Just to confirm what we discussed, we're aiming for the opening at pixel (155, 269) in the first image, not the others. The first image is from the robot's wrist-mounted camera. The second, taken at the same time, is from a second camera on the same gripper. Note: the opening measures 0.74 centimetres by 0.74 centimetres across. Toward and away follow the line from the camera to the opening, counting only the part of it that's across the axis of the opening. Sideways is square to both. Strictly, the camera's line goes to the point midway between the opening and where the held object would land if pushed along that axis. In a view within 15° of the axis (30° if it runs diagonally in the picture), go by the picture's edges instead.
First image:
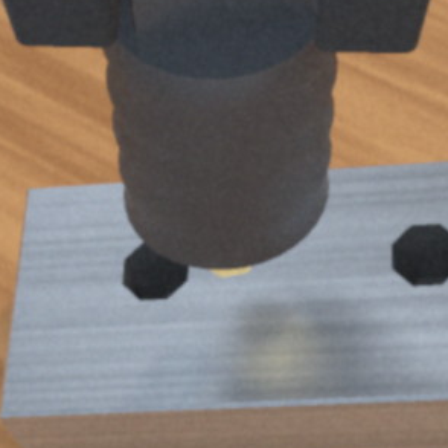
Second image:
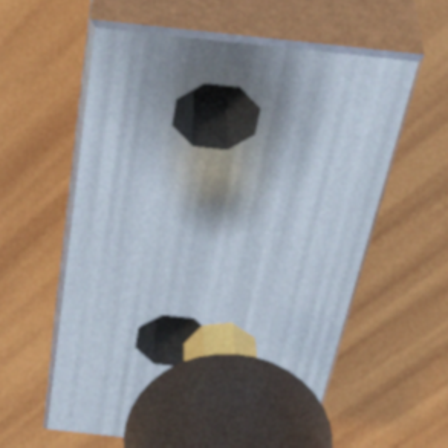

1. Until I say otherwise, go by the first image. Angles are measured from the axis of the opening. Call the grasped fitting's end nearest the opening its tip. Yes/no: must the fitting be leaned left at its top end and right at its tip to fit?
yes
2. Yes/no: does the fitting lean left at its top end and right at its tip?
no
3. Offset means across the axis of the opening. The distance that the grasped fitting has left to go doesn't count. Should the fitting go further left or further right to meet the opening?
left
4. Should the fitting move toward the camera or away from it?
away
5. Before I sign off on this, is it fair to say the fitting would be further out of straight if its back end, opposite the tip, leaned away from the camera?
No
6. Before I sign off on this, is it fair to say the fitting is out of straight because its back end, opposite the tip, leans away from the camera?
No
